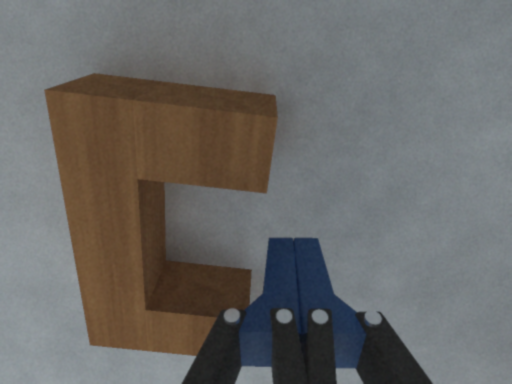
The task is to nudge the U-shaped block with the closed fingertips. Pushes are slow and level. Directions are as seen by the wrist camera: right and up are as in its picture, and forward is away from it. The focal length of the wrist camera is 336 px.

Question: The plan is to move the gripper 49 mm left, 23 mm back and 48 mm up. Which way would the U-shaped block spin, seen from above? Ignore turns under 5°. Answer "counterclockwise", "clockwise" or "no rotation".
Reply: counterclockwise

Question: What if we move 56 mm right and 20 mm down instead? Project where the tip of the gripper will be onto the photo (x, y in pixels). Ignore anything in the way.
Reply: (433, 306)

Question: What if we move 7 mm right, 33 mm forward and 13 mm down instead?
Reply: (299, 269)
